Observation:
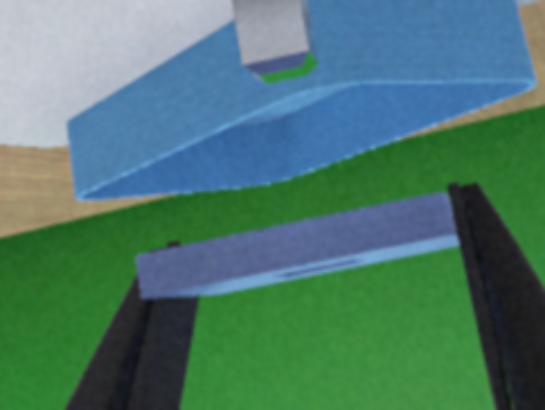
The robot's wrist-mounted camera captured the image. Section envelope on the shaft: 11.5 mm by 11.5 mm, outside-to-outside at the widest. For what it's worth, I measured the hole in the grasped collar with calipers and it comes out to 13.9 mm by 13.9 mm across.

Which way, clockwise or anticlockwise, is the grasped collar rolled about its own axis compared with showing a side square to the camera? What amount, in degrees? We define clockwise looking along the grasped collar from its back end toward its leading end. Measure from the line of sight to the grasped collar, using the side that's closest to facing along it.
anticlockwise, 8 deg
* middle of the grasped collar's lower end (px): (312, 231)
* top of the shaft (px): (284, 75)
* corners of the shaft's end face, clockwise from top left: (258, 76), (301, 66), (308, 75), (267, 84)
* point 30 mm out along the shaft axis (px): (315, 250)
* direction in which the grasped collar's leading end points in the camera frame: [-0.19, -0.94, 0.27]
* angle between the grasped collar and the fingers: 51 deg
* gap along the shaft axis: 26.9 mm
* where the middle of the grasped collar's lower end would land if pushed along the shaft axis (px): (283, 75)
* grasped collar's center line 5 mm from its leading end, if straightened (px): (317, 261)
